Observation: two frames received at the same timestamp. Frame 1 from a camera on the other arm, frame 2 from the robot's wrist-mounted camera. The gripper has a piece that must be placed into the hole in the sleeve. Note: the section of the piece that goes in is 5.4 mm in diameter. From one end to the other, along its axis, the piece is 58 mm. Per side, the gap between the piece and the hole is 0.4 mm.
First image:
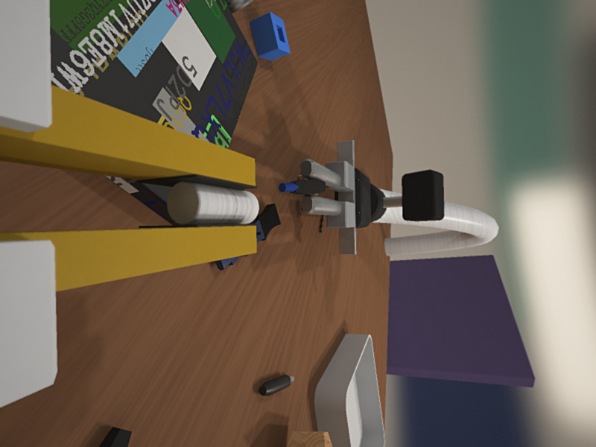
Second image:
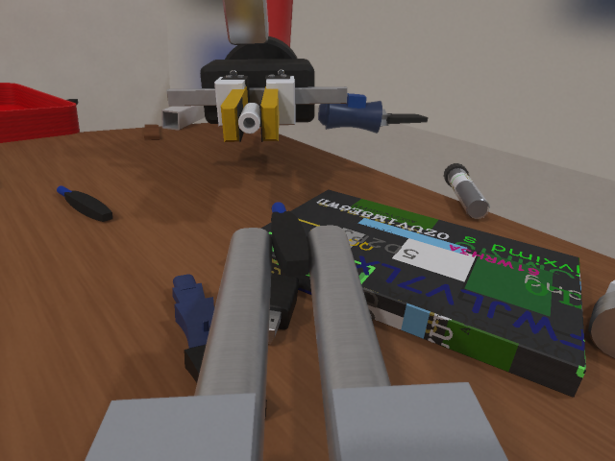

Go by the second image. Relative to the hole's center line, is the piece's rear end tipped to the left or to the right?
Right
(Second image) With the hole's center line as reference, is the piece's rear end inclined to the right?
Yes
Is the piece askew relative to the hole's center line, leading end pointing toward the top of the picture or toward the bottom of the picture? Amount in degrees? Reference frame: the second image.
7 degrees down
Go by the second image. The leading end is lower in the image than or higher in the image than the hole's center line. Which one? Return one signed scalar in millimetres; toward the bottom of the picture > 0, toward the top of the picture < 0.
19.1
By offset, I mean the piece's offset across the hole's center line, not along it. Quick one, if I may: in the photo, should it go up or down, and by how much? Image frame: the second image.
Up, 19.1 mm
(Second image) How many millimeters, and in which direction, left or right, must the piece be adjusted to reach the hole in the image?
15.2 mm, left
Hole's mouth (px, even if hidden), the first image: (245, 207)
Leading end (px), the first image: (282, 187)
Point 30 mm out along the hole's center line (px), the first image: (283, 210)
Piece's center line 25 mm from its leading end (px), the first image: (302, 187)
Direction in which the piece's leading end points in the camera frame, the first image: [-0.49, 0.12, -0.86]
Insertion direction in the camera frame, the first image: [-0.39, 0.01, -0.92]
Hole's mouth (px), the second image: (249, 123)
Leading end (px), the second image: (278, 208)
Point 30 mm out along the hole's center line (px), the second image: (244, 137)
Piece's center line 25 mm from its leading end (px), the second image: (285, 228)
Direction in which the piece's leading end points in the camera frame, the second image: [-0.17, -0.32, 0.93]
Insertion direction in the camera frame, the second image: [-0.06, -0.43, 0.90]
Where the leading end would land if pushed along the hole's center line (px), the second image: (279, 157)
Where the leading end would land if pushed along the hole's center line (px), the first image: (200, 168)
